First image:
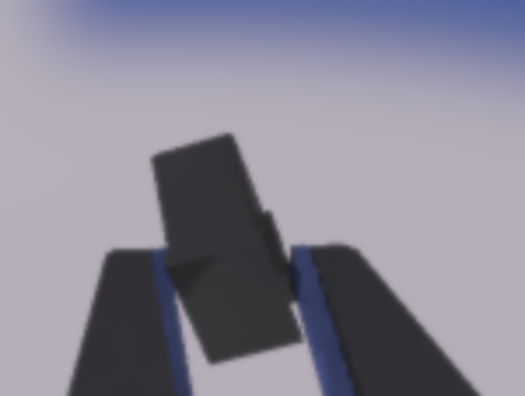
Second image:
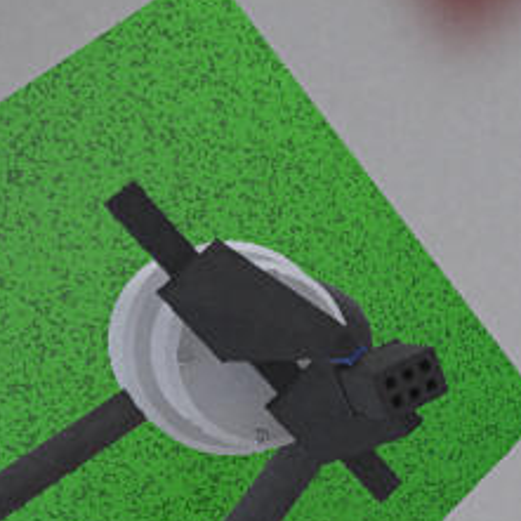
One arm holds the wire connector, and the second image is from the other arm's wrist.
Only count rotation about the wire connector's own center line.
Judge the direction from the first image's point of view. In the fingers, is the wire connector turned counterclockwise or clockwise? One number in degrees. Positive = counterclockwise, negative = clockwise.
+19
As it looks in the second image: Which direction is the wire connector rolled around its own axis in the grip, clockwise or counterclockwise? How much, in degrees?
19° clockwise
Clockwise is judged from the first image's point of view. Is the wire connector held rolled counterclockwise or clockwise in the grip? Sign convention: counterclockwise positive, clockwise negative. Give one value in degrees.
+19
